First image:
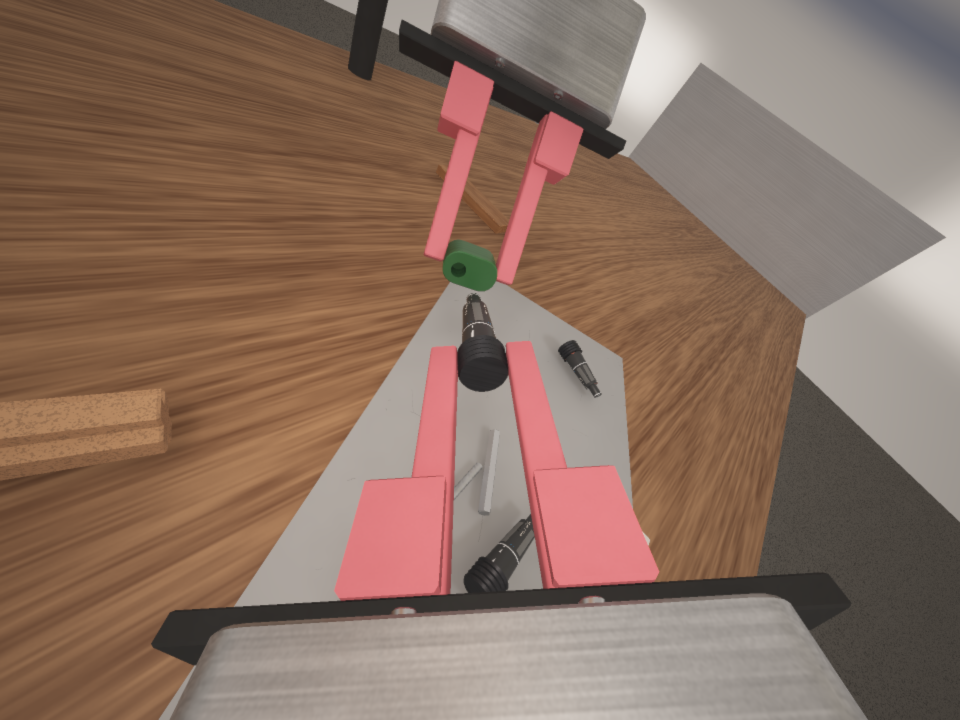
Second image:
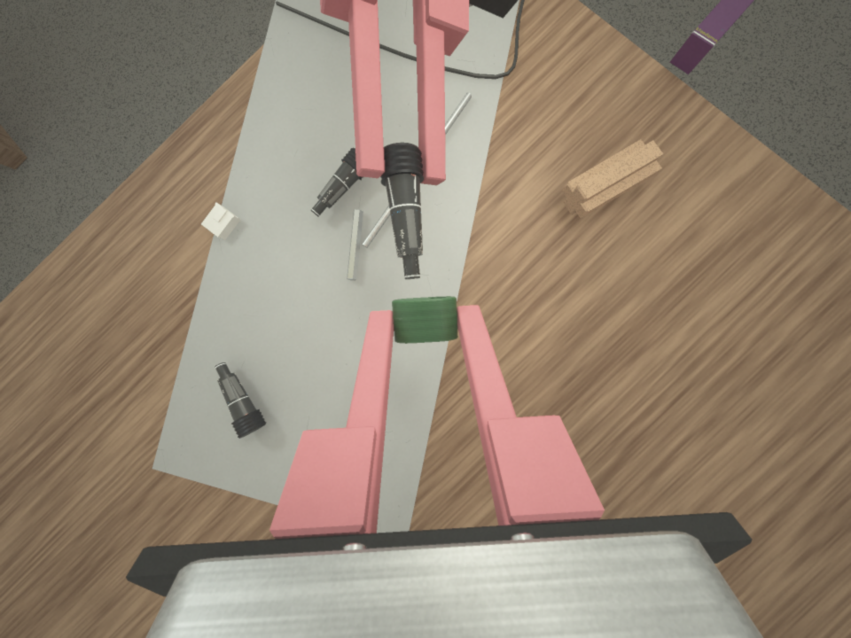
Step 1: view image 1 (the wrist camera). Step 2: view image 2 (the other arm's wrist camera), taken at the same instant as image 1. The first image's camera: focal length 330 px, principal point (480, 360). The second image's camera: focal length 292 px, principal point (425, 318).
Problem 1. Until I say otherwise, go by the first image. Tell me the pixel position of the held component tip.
(473, 299)

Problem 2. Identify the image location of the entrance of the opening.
(458, 270)

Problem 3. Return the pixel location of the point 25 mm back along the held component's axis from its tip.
(476, 324)

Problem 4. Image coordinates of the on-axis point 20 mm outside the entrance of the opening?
(458, 285)

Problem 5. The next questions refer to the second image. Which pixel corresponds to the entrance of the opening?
(437, 297)

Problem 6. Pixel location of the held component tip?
(412, 278)

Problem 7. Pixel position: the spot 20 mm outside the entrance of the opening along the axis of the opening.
(435, 256)

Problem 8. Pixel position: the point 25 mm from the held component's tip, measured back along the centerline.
(407, 230)

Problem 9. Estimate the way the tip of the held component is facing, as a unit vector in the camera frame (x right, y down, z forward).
[0.10, 0.99, 0.10]

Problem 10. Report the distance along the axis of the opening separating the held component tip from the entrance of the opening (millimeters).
9.9

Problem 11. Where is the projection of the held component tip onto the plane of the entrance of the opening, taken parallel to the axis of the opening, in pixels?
(413, 297)

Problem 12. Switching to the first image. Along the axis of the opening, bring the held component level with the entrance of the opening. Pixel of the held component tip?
(472, 291)

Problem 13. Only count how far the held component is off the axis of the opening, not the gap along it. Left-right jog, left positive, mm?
7.4 mm

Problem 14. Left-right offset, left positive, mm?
-7.4 mm

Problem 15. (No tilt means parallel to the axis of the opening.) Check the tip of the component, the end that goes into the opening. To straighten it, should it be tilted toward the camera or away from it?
Away from it

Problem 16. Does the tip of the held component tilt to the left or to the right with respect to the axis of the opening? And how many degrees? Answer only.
1.3 degrees left

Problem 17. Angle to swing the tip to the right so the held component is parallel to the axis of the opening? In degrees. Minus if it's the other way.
1.3

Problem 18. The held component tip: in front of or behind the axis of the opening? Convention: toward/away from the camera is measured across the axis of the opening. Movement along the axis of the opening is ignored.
behind
